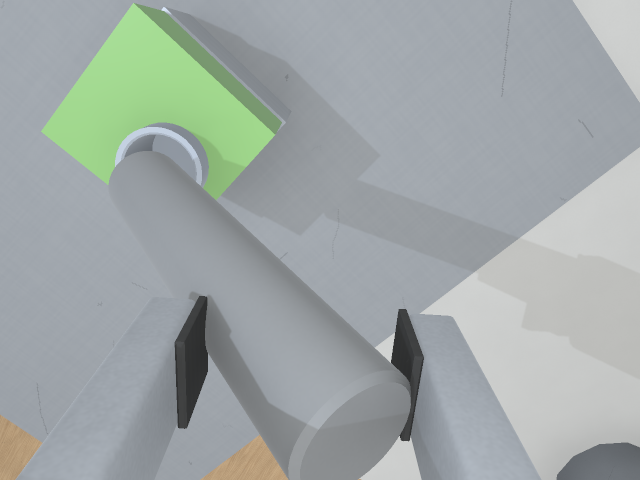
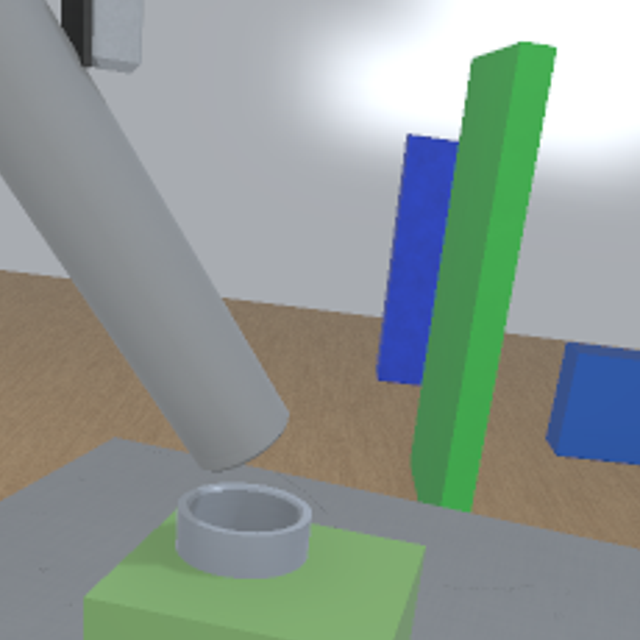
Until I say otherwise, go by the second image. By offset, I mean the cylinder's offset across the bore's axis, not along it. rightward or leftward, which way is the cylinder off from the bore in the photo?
leftward
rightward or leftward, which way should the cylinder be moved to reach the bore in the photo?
rightward
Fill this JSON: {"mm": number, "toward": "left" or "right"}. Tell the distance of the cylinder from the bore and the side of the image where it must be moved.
{"mm": 1.3, "toward": "right"}
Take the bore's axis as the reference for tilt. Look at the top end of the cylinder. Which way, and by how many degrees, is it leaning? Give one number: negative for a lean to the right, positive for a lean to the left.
+33°
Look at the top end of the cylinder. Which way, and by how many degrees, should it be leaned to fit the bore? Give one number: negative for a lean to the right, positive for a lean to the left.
-33°
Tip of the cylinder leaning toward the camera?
No
